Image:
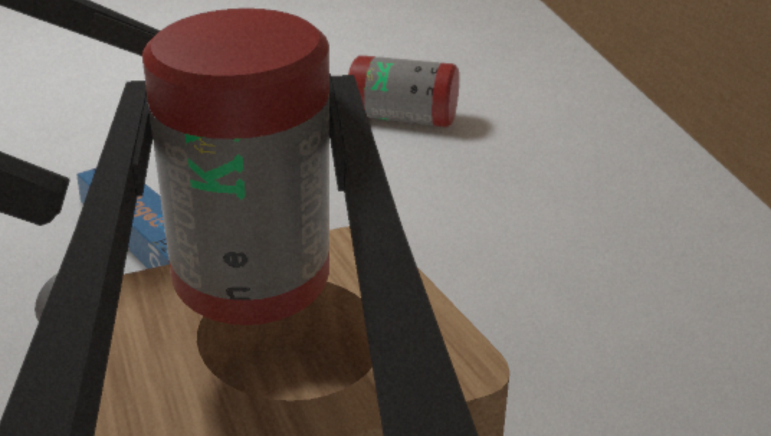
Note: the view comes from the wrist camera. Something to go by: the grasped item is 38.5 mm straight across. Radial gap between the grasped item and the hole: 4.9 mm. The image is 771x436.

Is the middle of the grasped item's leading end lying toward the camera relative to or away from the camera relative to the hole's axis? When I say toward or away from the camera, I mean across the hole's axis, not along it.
toward

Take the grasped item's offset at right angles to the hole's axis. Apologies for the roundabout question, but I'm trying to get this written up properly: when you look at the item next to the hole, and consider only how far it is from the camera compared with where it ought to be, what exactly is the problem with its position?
It's too close to the camera

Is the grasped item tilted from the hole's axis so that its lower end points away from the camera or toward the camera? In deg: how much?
away, 7°

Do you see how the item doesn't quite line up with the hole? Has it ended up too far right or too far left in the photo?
It's ended up too far left.

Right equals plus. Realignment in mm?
9.1 mm

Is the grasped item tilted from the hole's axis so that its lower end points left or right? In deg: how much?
right, 1°

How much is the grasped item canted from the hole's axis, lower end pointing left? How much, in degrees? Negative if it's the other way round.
-1
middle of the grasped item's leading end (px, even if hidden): (250, 272)
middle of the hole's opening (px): (289, 331)
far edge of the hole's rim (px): (285, 276)
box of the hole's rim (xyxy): [197, 276, 382, 400]
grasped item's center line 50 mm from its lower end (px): (238, 91)
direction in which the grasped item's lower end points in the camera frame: [0.05, 0.89, 0.46]
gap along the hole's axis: 21.4 mm
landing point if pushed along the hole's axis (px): (254, 343)
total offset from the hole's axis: 10.1 mm
